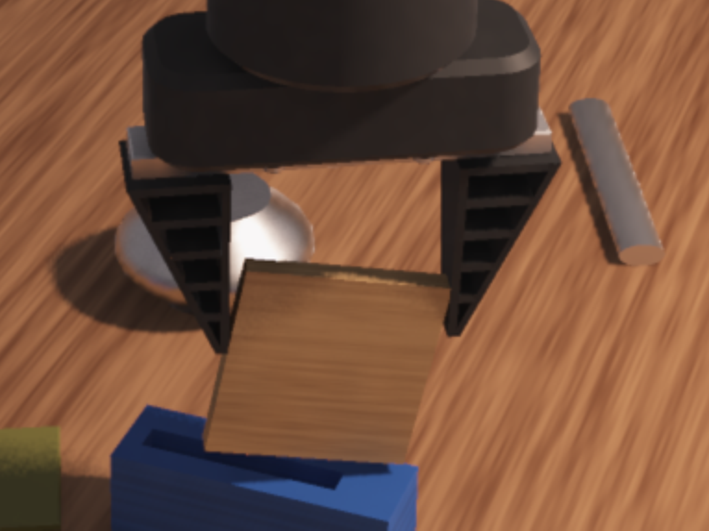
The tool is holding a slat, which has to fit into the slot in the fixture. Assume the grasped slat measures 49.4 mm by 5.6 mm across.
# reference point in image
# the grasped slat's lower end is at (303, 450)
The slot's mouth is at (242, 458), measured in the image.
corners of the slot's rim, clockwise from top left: (152, 428), (344, 473), (334, 490), (141, 444)
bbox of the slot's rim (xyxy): [141, 428, 344, 490]
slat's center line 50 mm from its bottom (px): (346, 283)
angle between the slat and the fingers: 11°
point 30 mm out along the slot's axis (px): (242, 356)
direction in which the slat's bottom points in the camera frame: [-0.20, 0.88, 0.43]
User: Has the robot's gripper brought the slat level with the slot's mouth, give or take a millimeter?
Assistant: no
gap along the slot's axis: 0.76 cm
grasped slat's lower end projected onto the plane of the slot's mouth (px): (303, 476)
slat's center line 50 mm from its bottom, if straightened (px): (305, 274)
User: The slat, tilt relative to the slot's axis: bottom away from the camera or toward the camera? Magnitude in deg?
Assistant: away, 3°
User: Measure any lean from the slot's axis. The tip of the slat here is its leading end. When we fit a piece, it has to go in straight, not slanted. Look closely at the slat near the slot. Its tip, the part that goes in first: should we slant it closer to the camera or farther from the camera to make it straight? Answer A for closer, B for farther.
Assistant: A
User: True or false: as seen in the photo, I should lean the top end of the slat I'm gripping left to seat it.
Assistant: True
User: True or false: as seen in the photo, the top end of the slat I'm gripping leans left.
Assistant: False
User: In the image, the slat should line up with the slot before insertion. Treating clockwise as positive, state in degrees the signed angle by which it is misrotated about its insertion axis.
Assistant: -28°
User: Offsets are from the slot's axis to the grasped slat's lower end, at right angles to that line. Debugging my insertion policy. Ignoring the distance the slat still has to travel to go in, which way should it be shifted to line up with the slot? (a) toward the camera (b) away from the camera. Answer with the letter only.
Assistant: b
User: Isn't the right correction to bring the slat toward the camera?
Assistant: No
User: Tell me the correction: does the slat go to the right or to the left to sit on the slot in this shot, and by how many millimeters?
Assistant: To the left, 14.9 millimeters
